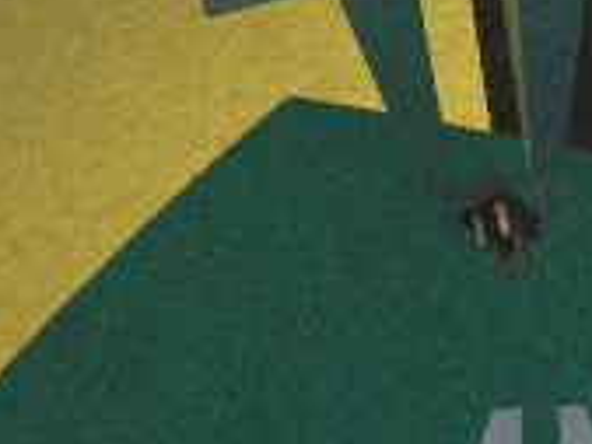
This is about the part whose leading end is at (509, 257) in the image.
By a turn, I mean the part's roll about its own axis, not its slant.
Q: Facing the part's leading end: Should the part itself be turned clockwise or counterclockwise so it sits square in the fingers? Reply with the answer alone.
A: Clockwise
